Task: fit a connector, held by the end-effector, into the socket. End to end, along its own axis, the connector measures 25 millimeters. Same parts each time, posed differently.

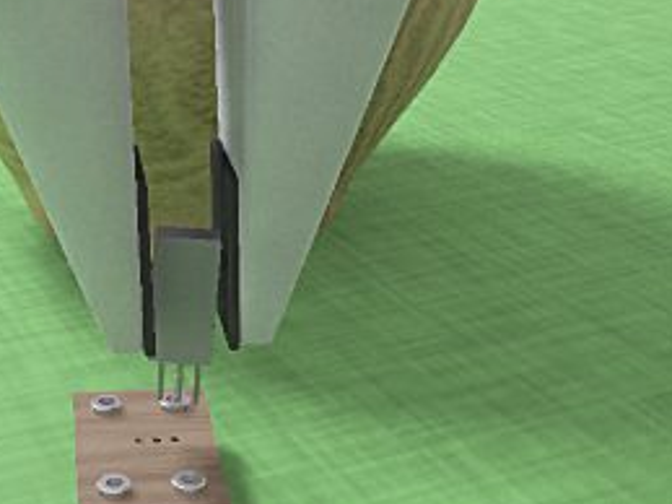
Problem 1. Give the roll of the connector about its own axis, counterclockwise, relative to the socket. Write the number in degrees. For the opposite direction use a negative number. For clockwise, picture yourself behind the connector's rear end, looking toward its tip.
-10

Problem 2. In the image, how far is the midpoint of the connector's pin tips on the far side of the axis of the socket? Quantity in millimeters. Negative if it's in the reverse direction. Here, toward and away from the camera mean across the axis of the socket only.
1.4

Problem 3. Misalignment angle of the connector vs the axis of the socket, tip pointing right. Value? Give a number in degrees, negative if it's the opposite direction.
-3

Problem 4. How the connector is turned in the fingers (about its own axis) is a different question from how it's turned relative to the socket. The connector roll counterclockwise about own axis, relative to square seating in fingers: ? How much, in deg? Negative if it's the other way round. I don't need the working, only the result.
-10

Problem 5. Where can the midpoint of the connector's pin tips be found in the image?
(177, 401)

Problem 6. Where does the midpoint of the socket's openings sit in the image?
(157, 439)

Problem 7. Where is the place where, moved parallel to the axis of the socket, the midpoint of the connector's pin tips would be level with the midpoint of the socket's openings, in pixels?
(177, 434)

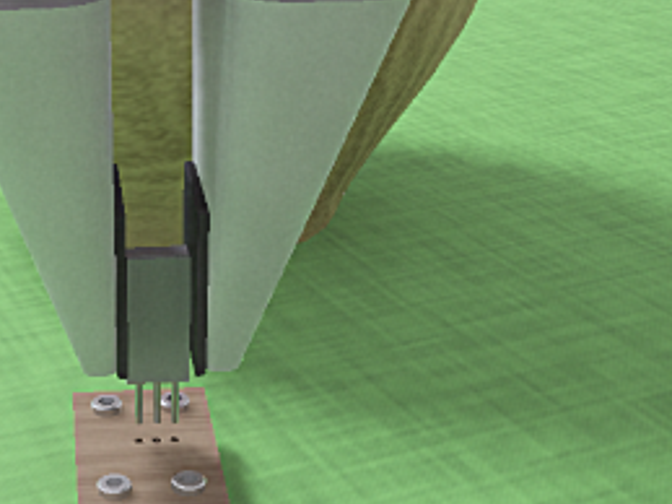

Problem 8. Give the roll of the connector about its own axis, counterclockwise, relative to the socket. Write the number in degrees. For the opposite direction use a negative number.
0

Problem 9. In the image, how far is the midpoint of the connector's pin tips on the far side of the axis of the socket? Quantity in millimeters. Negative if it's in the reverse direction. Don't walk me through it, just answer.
0.0

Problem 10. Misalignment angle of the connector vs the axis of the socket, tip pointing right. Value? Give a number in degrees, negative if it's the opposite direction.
0

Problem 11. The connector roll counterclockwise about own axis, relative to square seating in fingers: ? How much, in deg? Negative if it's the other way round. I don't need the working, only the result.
0

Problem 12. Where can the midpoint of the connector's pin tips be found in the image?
(157, 422)

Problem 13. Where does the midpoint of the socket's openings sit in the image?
(157, 439)

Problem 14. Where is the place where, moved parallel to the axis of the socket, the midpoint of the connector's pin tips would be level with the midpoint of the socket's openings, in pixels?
(157, 439)

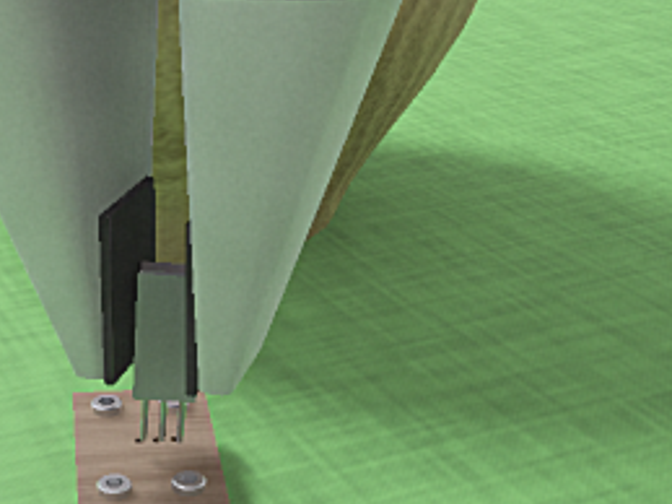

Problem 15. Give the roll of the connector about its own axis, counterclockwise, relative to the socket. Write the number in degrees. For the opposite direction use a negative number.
-6

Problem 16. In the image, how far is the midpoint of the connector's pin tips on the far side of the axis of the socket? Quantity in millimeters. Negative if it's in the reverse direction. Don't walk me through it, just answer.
-3.9

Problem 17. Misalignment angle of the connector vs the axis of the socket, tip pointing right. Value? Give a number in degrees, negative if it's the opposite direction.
-3

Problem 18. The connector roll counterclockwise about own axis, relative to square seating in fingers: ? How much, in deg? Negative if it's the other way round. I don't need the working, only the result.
17

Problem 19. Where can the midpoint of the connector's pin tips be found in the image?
(161, 440)

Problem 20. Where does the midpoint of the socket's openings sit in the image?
(157, 439)

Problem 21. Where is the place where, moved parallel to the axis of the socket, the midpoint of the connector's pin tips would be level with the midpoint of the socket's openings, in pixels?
(161, 454)

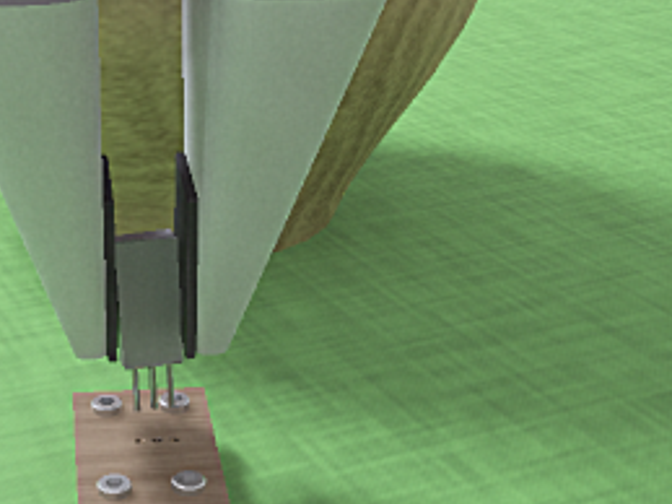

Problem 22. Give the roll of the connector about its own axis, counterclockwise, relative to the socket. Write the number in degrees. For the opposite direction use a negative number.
7

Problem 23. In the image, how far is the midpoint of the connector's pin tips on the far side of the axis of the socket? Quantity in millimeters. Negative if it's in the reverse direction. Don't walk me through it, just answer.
5.9

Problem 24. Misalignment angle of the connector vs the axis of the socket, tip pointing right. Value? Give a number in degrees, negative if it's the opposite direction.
3

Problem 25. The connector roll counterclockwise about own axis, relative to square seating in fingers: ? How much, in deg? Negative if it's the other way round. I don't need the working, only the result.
7

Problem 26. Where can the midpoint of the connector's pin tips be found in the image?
(154, 408)

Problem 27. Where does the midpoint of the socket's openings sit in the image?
(157, 439)

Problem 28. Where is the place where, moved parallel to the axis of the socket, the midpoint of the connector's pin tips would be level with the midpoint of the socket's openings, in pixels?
(154, 418)

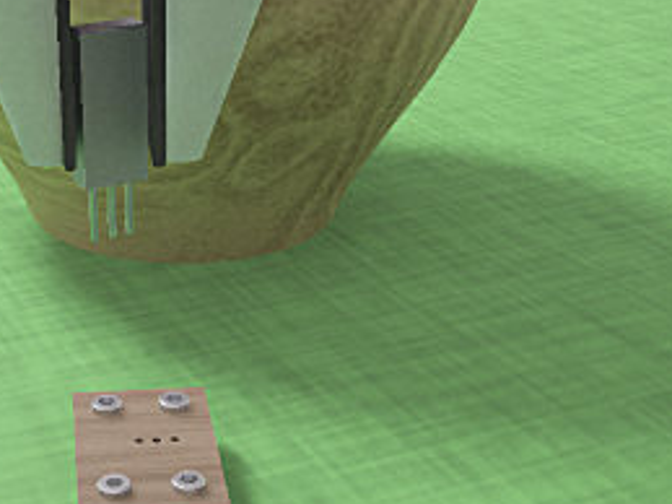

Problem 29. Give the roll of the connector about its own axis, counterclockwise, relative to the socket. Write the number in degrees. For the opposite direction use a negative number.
23

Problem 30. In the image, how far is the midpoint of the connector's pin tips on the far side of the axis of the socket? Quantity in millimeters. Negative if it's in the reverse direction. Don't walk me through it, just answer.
1.0

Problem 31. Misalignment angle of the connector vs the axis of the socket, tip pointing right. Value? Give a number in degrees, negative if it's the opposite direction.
0

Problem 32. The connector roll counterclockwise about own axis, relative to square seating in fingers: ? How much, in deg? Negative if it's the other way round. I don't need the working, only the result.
23

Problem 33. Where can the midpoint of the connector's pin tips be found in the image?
(112, 236)

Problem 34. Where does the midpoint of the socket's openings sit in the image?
(157, 439)

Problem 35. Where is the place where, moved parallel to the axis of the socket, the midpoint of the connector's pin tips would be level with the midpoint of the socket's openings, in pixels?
(118, 436)

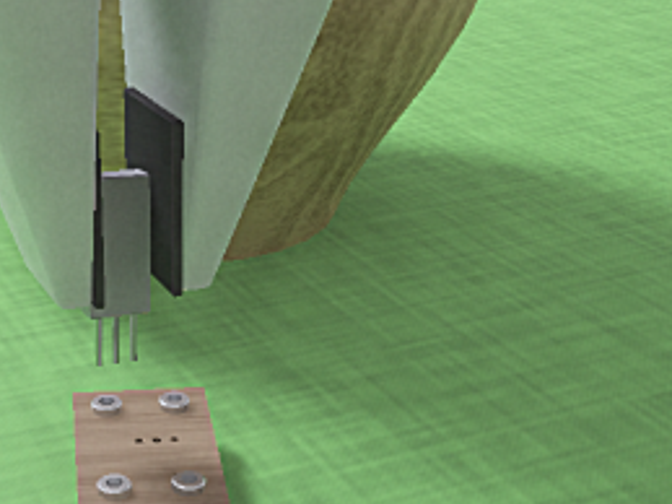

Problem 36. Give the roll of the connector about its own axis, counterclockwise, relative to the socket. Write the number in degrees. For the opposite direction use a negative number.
18

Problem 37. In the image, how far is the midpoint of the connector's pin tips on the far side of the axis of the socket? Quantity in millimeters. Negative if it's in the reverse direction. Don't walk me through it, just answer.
2.1

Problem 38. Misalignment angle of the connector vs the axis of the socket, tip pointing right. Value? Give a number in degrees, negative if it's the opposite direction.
-1

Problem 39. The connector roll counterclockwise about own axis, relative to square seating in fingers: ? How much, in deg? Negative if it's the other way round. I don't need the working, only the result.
2

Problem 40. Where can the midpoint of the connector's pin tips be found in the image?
(116, 362)

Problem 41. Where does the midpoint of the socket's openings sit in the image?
(157, 439)

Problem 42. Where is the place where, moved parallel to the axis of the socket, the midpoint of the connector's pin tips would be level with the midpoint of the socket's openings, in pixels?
(118, 432)

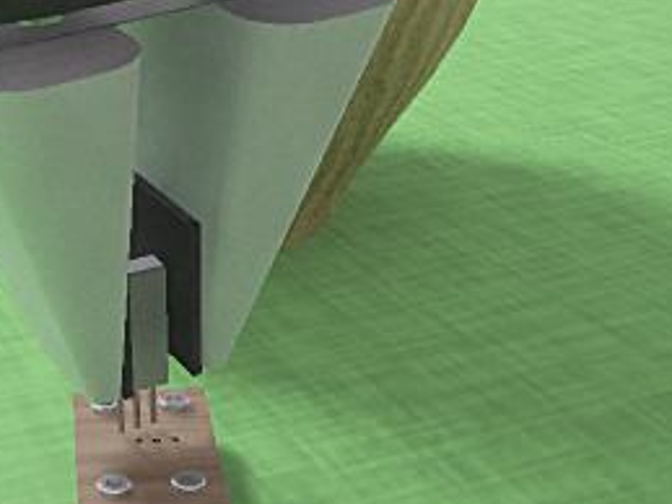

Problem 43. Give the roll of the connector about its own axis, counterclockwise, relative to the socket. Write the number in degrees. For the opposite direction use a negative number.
19

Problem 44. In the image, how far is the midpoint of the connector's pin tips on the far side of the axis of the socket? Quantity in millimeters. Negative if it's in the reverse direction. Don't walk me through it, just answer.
1.7

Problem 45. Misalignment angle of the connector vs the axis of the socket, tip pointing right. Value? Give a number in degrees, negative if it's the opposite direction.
2

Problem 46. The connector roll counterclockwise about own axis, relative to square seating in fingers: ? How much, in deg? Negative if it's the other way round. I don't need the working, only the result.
-5

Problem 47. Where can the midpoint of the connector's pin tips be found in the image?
(137, 426)

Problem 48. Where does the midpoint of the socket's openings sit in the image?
(157, 439)

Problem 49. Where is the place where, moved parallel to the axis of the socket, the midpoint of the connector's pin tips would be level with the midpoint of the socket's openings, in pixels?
(137, 433)

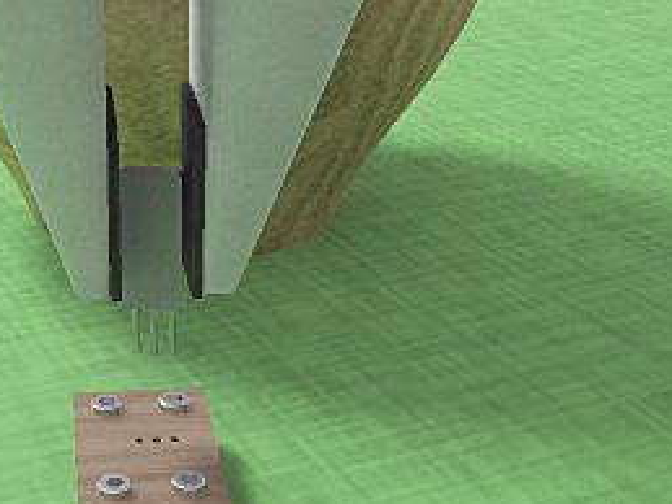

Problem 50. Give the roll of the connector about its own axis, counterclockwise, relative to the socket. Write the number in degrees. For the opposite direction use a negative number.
-14

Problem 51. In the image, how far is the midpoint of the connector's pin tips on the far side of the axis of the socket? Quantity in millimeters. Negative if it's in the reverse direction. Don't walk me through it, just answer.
4.5

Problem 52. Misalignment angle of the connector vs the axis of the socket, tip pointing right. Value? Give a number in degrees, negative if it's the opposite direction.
1

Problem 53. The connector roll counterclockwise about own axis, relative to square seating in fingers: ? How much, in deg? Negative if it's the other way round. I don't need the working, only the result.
-14

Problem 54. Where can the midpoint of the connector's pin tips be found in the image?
(155, 354)

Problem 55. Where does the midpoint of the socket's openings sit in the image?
(157, 439)

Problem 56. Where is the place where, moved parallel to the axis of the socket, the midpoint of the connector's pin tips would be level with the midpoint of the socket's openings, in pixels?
(155, 423)
